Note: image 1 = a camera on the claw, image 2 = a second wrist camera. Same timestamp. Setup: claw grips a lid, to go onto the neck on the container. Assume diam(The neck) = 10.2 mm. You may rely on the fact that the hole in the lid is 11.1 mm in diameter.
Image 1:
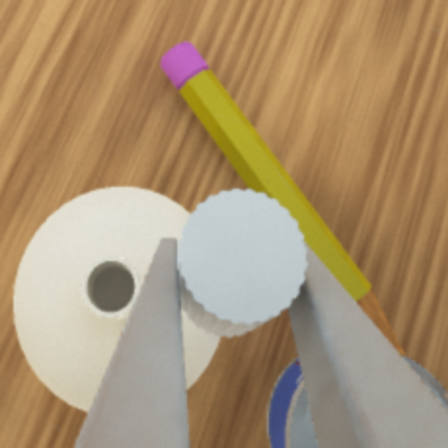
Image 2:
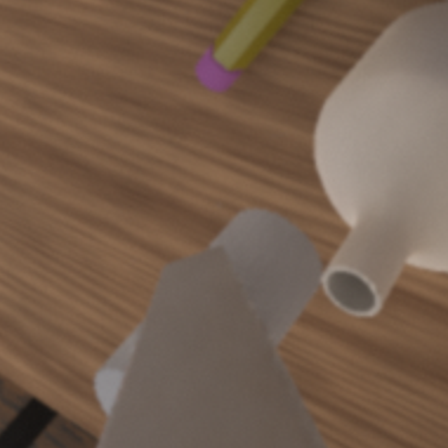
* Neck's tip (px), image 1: (110, 286)
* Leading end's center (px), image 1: (224, 283)
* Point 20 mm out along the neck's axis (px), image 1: (103, 279)
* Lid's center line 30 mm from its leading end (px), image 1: (241, 256)
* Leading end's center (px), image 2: (275, 251)
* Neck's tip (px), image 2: (350, 291)
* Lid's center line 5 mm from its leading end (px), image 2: (258, 274)
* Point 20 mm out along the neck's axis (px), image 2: (296, 381)
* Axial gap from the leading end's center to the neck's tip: 13.9 mm
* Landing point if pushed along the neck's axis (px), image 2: (316, 197)
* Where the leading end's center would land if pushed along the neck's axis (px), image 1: (218, 287)
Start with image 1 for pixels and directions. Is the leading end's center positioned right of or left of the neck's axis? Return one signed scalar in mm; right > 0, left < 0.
18.4
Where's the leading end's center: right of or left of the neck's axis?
Right
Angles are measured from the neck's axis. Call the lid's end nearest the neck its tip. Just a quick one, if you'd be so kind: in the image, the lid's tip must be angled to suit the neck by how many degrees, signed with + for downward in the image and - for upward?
-3°
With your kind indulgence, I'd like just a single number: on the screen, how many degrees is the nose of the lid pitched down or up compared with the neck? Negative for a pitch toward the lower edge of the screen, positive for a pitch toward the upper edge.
-3°
